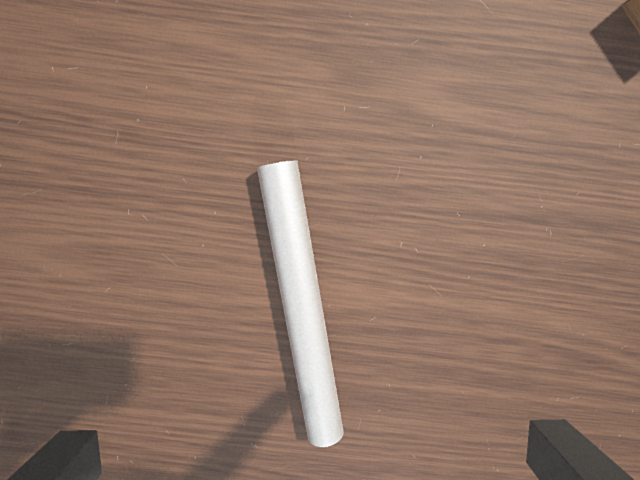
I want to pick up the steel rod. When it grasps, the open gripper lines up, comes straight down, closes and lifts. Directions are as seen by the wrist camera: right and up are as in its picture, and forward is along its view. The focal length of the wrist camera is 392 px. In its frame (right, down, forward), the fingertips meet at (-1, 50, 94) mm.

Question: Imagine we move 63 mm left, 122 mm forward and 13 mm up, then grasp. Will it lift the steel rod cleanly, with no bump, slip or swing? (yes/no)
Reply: no

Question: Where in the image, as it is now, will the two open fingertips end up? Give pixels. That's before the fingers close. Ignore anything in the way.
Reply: (108, 309) and (296, 305)
